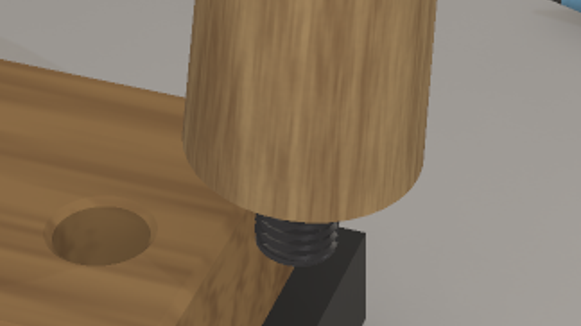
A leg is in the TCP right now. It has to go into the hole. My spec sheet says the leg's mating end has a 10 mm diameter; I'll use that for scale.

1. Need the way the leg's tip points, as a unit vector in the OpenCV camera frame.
[-0.15, 0.67, 0.72]
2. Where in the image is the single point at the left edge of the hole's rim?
x=51, y=233
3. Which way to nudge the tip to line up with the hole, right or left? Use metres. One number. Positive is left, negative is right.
0.0227
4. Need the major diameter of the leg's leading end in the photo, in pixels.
81
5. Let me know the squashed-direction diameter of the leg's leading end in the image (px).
53
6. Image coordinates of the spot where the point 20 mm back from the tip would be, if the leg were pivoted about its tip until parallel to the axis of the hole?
x=291, y=99
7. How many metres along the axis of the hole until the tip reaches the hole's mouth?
0.0011 m
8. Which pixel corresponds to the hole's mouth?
x=100, y=230
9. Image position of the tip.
x=295, y=241
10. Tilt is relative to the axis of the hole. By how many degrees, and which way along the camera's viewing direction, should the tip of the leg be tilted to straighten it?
3° toward the camera
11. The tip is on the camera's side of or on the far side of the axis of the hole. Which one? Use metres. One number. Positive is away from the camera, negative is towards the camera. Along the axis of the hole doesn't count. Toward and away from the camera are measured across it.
-0.0056
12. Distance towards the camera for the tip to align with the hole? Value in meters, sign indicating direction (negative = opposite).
-0.0056
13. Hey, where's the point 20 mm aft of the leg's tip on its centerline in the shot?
x=307, y=104
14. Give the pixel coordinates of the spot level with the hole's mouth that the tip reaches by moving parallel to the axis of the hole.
x=295, y=248
